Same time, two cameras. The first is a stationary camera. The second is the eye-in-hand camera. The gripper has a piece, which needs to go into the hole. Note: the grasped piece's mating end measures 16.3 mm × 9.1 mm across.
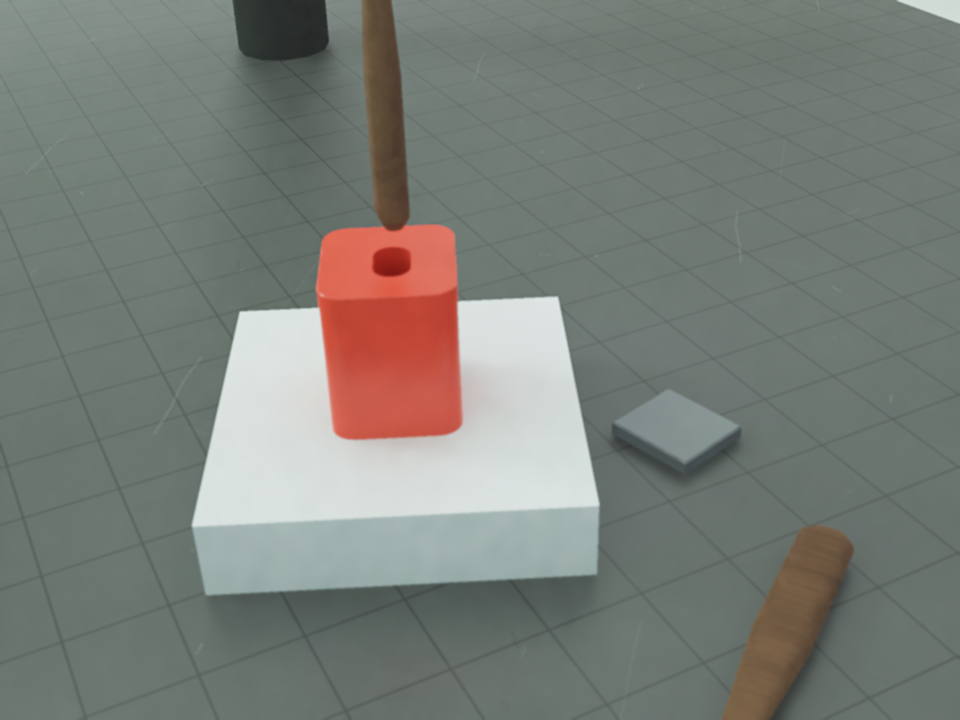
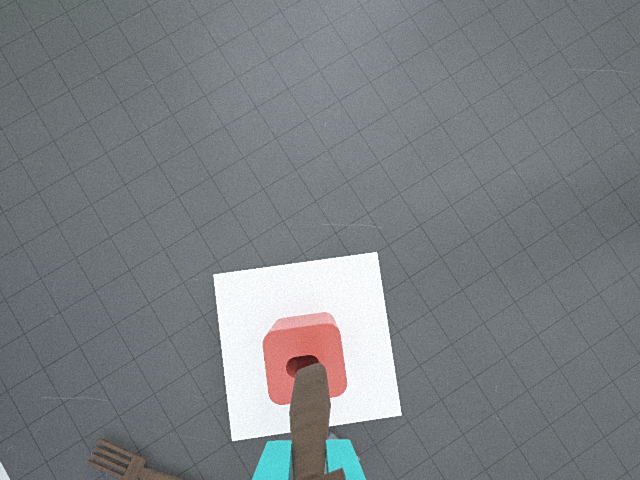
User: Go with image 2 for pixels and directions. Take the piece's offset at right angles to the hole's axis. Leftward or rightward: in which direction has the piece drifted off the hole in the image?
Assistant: Rightward
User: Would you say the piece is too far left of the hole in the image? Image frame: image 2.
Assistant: No
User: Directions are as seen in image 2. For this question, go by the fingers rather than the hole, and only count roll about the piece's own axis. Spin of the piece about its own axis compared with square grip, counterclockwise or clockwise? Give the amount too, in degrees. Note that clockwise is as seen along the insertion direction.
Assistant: 20° counterclockwise
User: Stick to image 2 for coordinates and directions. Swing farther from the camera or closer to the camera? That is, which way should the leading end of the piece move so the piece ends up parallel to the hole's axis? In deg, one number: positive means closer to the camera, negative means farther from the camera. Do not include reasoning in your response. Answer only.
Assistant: 0
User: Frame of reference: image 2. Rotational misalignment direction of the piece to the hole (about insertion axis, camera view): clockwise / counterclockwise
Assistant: counterclockwise
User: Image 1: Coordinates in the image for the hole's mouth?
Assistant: (391, 261)
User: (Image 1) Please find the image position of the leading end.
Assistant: (392, 223)
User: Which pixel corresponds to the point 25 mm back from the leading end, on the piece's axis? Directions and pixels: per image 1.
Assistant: (386, 142)
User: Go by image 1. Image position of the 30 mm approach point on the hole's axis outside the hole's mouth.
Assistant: (384, 165)
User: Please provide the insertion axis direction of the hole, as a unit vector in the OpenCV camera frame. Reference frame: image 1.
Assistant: [0.03, 0.84, 0.54]
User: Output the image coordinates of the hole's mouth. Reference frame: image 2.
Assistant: (302, 366)
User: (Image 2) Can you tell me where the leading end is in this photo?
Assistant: (310, 372)
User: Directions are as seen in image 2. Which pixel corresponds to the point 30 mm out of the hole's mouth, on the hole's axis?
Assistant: (301, 385)
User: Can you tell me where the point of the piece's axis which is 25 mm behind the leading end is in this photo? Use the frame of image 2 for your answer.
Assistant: (310, 389)
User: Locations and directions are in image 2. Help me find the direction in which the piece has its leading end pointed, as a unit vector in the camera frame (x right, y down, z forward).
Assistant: [-0.02, 0.08, 1.00]
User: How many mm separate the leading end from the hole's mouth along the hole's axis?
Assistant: 10.0 mm
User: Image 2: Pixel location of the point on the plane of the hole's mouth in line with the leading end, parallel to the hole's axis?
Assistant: (310, 366)
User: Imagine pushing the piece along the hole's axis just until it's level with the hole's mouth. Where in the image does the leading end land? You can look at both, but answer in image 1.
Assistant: (394, 254)
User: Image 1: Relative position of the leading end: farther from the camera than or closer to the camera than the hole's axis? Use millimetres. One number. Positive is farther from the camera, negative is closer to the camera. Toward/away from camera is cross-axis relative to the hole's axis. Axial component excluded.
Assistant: 4.2
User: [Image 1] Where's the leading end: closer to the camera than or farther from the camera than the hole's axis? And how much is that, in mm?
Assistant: 4.2 mm farther
